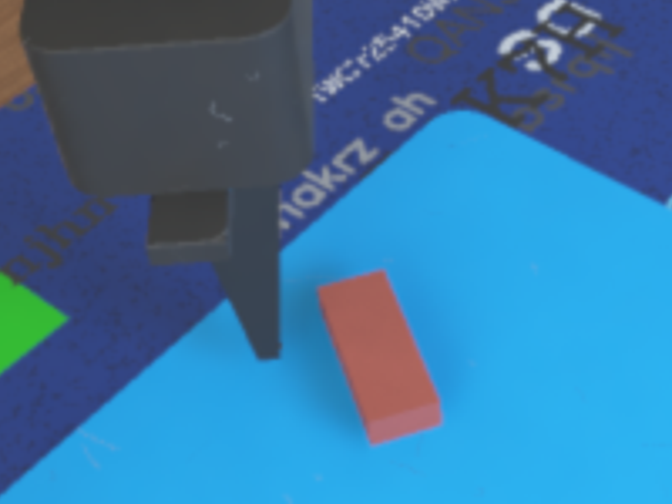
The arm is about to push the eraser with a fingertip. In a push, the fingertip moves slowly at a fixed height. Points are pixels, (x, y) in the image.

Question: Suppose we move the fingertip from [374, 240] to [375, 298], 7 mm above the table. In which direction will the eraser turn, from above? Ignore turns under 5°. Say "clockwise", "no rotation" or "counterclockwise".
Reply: no rotation
